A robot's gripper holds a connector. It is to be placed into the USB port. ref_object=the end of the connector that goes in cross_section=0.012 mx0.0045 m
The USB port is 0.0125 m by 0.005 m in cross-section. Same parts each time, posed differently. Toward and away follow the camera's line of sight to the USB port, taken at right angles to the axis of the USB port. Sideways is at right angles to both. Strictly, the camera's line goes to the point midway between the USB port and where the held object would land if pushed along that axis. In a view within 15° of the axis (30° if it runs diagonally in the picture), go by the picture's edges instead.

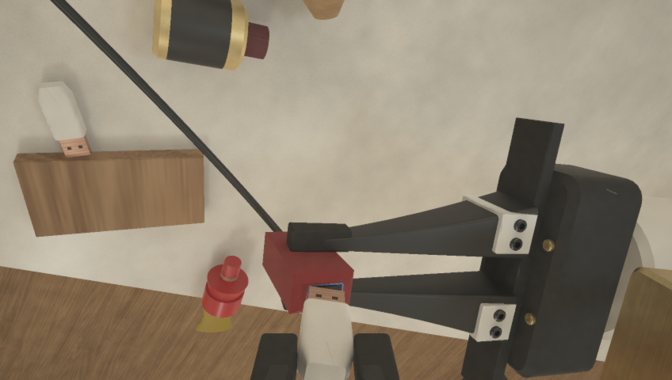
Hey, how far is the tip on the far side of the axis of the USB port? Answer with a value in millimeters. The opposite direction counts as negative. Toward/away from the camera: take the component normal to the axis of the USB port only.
-1.7
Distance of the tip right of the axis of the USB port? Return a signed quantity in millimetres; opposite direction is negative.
-0.3
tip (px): (325, 294)
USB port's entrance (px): (325, 291)
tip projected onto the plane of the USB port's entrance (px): (321, 289)
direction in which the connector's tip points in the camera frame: [-0.02, -0.26, 0.96]

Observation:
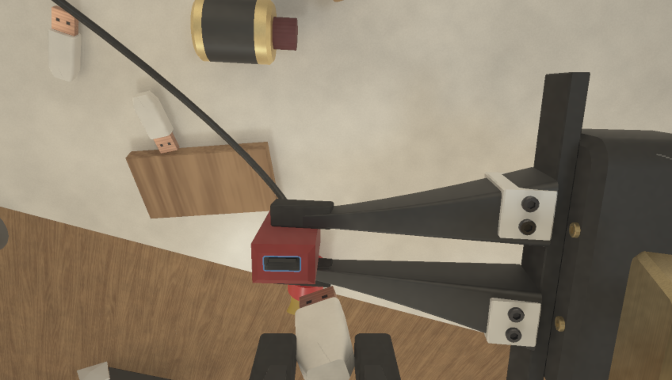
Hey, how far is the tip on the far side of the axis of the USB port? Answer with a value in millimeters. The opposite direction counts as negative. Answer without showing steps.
+5.6
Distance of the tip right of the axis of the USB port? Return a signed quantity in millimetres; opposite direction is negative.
+14.2
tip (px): (317, 296)
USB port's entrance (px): (282, 263)
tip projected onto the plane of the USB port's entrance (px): (319, 286)
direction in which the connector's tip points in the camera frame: [-0.10, -0.24, 0.97]

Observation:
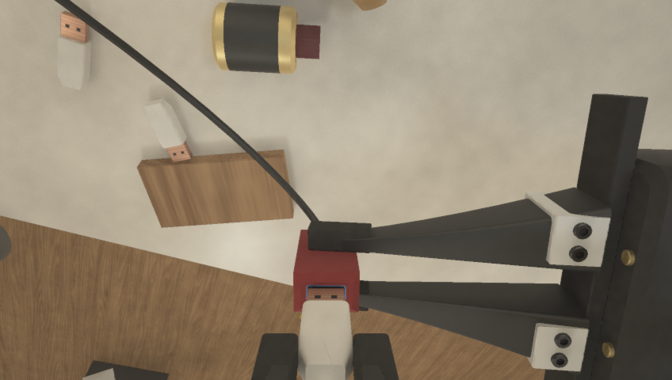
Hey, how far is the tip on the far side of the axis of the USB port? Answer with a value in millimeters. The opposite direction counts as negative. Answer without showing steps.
0.0
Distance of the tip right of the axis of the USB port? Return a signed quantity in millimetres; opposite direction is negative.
0.0
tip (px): (326, 294)
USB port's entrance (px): (326, 293)
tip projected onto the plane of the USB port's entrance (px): (326, 293)
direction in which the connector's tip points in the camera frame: [-0.02, -0.26, 0.96]

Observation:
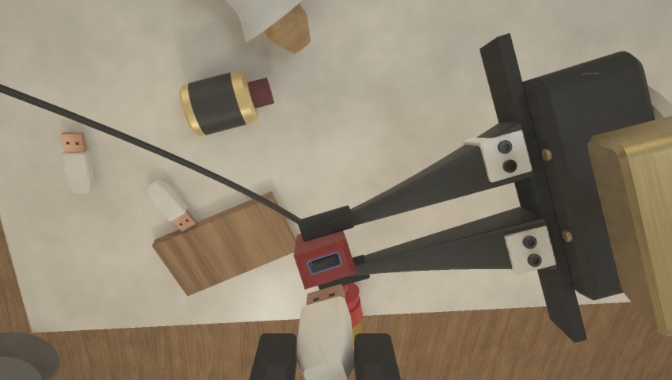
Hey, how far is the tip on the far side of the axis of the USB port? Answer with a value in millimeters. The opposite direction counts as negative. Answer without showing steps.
+2.2
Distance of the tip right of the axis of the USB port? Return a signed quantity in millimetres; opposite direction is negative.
-0.6
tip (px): (326, 294)
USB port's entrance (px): (324, 263)
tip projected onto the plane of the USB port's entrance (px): (323, 268)
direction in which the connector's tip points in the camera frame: [-0.02, -0.26, 0.96]

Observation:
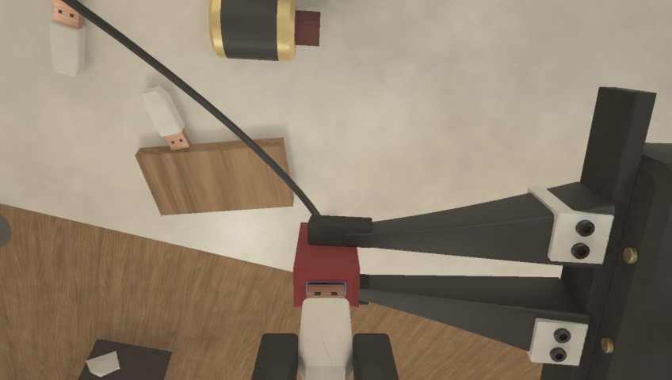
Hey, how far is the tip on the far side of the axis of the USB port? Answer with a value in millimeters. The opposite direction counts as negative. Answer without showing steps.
-0.1
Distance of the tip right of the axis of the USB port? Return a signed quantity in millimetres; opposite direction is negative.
0.0
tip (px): (326, 290)
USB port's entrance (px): (326, 289)
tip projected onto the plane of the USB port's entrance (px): (326, 289)
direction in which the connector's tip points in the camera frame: [-0.02, -0.31, 0.95]
